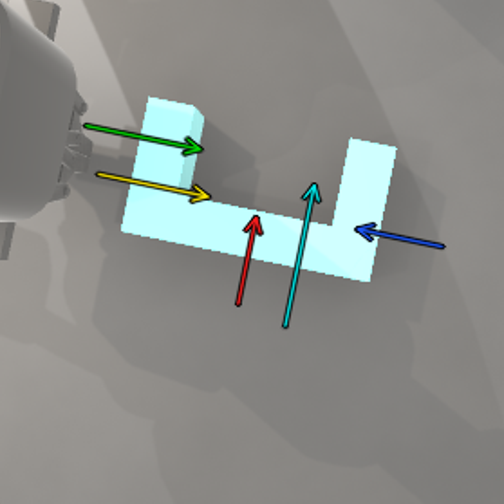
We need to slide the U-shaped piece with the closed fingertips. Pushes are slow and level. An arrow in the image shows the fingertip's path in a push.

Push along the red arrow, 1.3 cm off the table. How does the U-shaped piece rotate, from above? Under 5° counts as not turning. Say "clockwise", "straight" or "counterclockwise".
straight
